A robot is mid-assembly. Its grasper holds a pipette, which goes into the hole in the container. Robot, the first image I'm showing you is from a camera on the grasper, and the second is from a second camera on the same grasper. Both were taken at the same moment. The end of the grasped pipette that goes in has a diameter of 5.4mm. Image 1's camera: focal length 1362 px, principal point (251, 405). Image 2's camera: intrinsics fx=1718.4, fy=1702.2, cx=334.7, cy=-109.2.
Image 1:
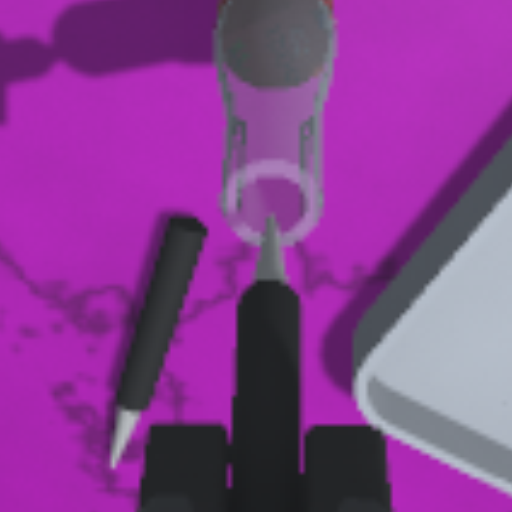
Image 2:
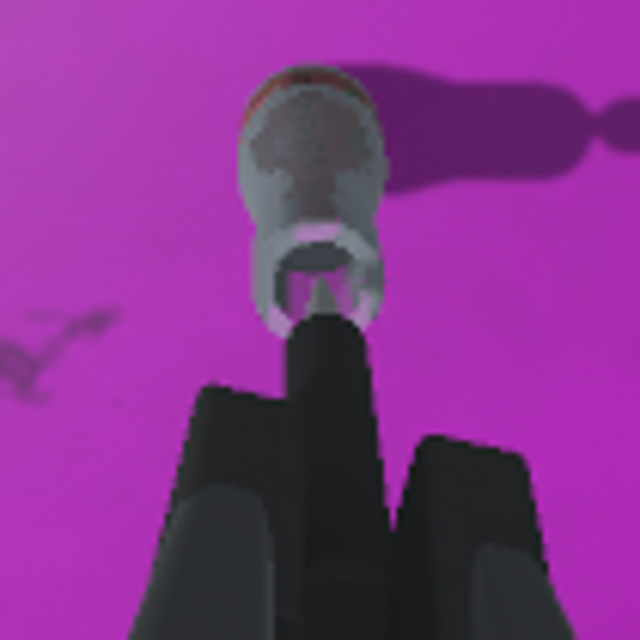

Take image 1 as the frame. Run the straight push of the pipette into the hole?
Yes. It's lined up and straight, so slide it straight in.
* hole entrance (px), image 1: (271, 205)
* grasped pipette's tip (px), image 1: (271, 216)
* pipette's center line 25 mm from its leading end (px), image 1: (268, 325)
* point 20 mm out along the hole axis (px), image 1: (269, 289)
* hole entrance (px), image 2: (318, 285)
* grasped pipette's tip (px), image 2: (321, 280)
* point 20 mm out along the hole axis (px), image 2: (322, 355)
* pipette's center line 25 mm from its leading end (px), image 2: (326, 371)
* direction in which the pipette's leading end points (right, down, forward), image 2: [-0.03, -0.11, 0.99]
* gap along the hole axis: 1.3 mm
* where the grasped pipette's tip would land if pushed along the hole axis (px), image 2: (320, 276)
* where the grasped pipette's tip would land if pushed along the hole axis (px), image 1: (271, 212)
